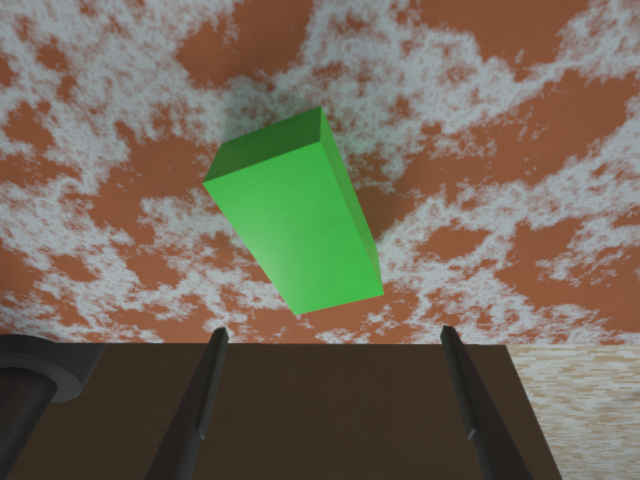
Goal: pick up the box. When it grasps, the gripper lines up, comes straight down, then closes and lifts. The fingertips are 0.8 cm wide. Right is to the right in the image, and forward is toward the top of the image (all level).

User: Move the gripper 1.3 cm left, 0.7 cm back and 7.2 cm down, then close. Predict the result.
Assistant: It's held firmly, and lifts cleanly.

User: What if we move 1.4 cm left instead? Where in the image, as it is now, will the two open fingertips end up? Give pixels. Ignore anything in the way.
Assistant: (192, 331) and (405, 330)

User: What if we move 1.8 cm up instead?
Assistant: (217, 375) and (453, 374)
